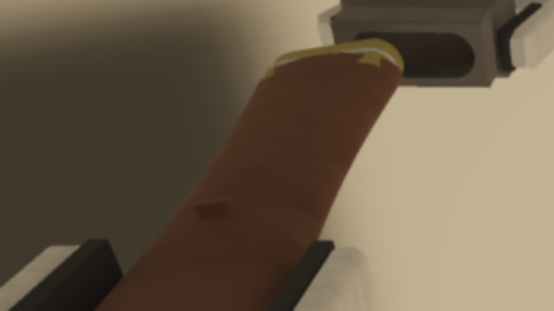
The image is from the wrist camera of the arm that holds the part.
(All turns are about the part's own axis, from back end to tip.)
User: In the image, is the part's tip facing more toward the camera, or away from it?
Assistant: away
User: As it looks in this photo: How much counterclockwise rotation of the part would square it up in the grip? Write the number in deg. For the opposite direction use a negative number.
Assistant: -8
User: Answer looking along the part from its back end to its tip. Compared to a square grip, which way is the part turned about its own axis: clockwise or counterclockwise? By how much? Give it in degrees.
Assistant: 8° counterclockwise
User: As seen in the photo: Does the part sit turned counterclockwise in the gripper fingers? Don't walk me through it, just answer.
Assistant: yes
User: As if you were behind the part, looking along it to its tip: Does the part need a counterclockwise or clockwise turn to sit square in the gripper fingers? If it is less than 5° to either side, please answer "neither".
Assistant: clockwise
